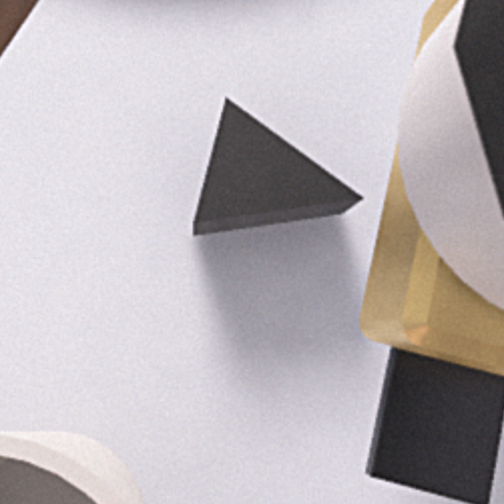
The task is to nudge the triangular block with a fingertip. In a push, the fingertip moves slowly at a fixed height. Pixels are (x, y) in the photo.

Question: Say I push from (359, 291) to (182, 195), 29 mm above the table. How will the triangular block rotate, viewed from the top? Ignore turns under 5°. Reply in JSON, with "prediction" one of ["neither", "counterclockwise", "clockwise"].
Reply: {"prediction": "clockwise"}

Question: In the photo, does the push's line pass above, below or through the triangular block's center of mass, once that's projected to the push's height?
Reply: Below it

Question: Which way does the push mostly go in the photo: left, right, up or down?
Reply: left
